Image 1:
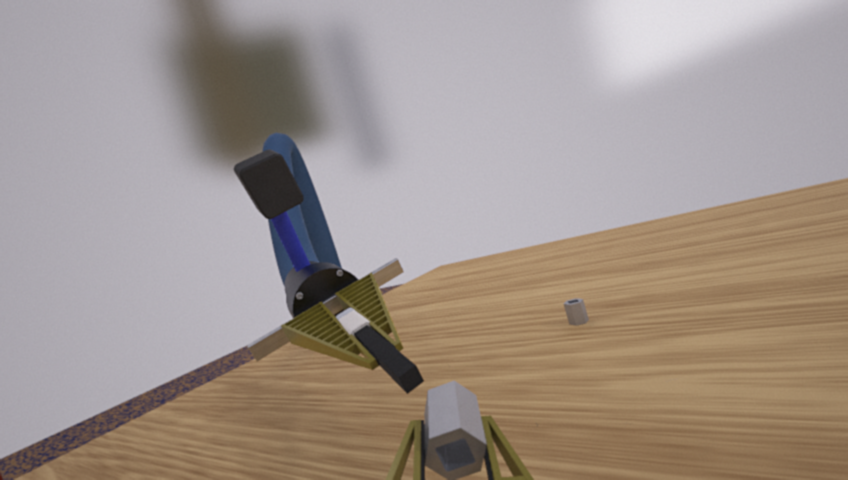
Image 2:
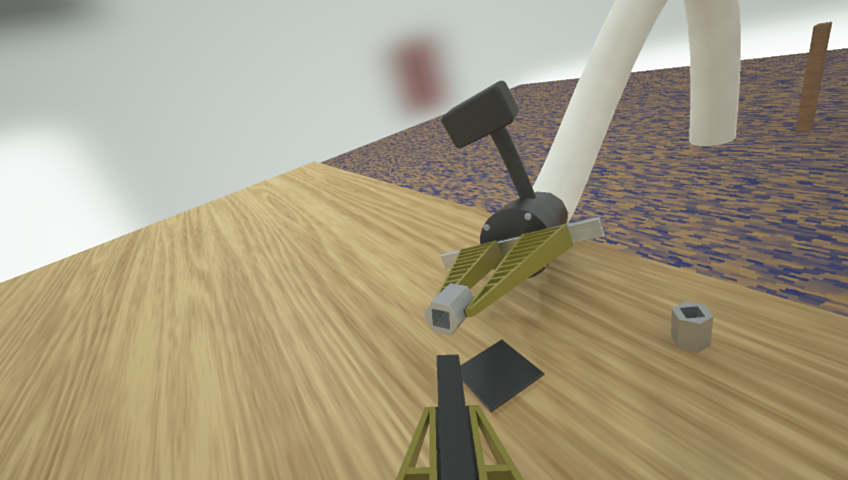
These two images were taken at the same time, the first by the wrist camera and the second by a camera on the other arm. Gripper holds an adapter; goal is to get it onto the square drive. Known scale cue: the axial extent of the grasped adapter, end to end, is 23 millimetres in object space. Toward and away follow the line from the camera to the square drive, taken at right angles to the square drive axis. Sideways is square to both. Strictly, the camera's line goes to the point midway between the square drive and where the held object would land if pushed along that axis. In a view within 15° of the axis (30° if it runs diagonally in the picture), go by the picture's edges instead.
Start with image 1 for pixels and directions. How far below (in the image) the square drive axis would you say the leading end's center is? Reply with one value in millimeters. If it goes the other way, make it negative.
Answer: -3
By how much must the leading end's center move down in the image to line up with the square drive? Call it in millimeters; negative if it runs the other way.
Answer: 3
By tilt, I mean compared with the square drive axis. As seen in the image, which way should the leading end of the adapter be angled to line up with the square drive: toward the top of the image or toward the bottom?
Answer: bottom
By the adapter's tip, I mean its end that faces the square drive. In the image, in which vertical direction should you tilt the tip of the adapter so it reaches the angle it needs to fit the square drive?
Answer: Down
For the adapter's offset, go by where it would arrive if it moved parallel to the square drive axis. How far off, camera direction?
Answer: 3 mm too close to the camera.
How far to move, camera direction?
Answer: 3 mm away from the camera.
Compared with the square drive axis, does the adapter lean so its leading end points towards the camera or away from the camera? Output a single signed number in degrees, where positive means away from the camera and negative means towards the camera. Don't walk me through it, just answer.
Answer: 11.1
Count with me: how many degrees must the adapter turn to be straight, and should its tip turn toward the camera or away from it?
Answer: 11.1 degrees, toward the camera.
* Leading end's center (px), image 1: (450, 404)
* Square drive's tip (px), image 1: (411, 379)
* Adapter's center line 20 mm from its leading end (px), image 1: (454, 447)
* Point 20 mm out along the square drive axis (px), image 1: (433, 399)
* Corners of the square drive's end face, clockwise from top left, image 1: (398, 377), (416, 364), (424, 381), (407, 394)
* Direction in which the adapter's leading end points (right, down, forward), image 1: [-0.01, -0.27, 0.96]
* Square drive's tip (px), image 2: (448, 364)
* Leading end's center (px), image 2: (440, 319)
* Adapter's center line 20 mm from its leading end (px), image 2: (457, 301)
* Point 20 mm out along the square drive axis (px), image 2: (445, 338)
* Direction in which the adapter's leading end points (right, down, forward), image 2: [-0.49, 0.30, -0.82]
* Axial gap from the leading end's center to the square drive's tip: 32 mm
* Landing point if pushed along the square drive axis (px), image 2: (443, 357)
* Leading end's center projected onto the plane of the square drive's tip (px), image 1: (411, 370)
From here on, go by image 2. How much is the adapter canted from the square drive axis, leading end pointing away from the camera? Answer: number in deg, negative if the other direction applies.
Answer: 0.8
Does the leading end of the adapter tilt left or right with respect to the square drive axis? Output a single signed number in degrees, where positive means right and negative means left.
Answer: -28.9
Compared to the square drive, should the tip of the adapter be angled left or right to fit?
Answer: Right.
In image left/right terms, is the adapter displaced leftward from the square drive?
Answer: Yes
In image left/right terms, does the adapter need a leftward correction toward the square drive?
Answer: No
